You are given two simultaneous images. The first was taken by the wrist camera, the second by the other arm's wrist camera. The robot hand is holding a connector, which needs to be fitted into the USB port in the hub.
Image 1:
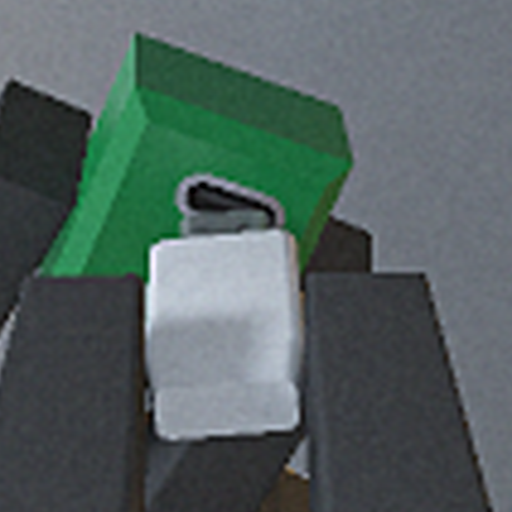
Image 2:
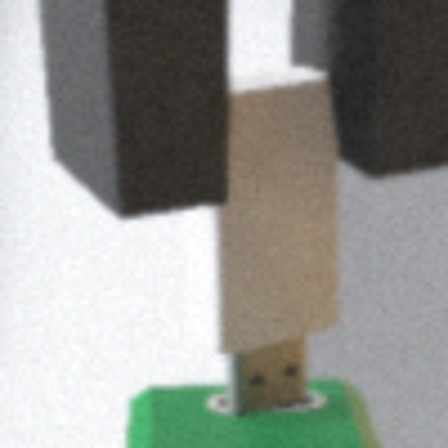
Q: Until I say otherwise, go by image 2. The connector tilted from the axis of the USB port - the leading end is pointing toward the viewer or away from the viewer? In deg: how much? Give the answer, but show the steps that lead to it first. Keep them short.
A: If it were straight, the connector would be seen about 69° from end-on
It's seen about 66° from end-on
Its back end leans 69 - 66 = 3° toward the viewer, so its leading end points away from the viewer
So: away, 3°
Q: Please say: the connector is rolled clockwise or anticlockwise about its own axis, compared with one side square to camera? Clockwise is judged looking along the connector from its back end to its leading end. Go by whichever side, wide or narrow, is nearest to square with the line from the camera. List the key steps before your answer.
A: Across its leading end, its midline runs from (228, 415) to (304, 394)
Square to the camera, that would run from (222, 405) to (312, 403)
So it's rolled about 32° anticlockwise
So: anticlockwise
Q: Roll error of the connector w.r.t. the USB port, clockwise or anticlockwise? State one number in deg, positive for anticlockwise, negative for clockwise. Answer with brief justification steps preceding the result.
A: Across its leading end, its midline runs from (228, 415) to (304, 394)
Matched to the USB port, that would run from (222, 406) to (312, 402)
So it's rolled about 28° anticlockwise
So: 28
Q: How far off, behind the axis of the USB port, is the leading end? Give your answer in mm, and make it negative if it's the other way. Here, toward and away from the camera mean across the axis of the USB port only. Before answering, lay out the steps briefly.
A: Image 2: leading end at (267, 404), USB port at (266, 401)
Image 1: leading end at (224, 222), USB port at (230, 207)
Let g be the gap along the axis, d the offset away from image 2's camera, and s the offset to the right in image 2
s ≈ 0.1 mm
In image 2 it looks -0.2 mm out along the axis: 0.94 g + 0.35 d = -0.2
In image 1 it looks 1.3 mm out along the axis: 0.45 g - 0.77 d + 0.46 s = 1.3
Solving: g = 0.3 mm, d = -1.4 mm
So: -1.4
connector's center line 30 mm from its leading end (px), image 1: (226, 408)
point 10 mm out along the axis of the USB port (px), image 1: (234, 257)
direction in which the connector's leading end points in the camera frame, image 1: [0.01, -0.37, 0.93]
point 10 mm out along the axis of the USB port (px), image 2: (265, 297)
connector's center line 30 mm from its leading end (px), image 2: (261, 81)
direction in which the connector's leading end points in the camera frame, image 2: [0.02, 0.95, 0.30]
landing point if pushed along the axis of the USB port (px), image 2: (267, 407)
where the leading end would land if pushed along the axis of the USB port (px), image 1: (224, 220)
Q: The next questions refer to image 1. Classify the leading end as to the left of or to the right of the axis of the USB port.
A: left
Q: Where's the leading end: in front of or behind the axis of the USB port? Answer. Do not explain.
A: behind
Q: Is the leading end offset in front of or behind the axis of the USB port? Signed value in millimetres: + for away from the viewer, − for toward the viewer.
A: 1.4
